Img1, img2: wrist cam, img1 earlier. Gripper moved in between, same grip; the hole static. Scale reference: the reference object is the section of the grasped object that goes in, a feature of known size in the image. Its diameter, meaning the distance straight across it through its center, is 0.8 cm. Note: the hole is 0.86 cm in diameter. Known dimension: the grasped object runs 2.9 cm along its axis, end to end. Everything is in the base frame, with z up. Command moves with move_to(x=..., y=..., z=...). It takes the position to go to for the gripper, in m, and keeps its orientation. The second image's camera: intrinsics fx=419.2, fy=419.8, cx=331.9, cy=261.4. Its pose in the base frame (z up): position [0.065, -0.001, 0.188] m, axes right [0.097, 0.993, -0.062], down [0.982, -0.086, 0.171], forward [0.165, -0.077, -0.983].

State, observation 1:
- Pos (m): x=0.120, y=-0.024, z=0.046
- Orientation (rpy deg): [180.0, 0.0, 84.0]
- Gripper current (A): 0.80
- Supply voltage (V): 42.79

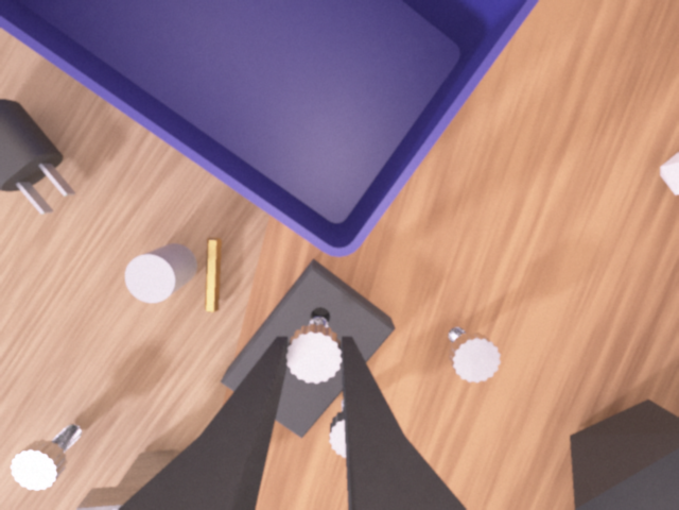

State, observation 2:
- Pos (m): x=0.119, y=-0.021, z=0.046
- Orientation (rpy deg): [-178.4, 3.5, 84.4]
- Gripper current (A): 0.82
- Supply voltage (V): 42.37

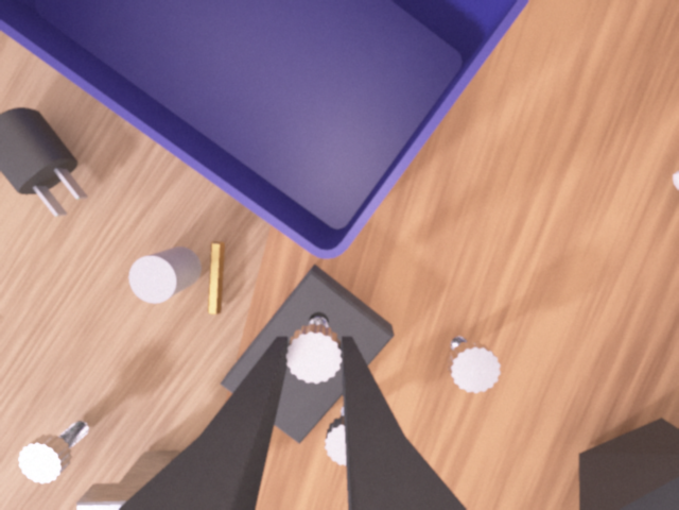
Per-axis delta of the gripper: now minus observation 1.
x=-0.001, y=0.003, z=0.000

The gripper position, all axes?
x=0.119, y=-0.021, z=0.046

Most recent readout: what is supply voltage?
42.37 V

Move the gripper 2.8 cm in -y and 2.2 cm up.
move_to(x=0.119, y=-0.049, z=0.068)
